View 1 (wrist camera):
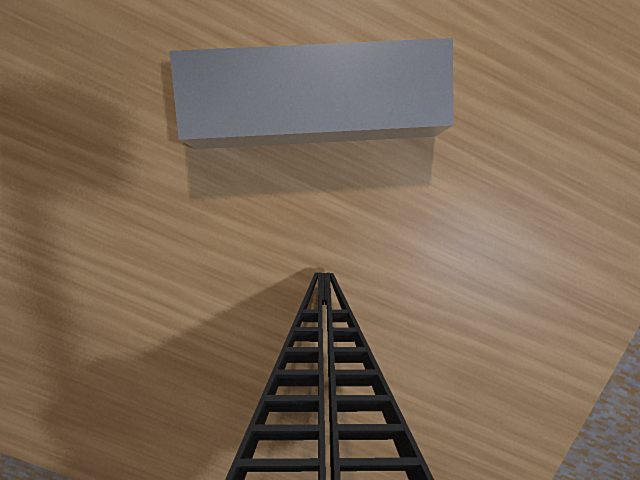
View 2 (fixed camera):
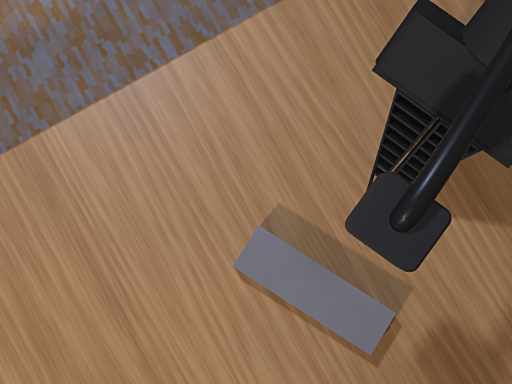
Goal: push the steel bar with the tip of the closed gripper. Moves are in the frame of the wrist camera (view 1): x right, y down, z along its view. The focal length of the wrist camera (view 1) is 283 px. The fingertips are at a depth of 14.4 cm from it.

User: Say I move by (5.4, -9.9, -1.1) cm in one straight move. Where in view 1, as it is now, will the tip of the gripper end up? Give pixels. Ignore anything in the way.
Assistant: (438, 67)

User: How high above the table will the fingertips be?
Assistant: 0.8 cm

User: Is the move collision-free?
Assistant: No
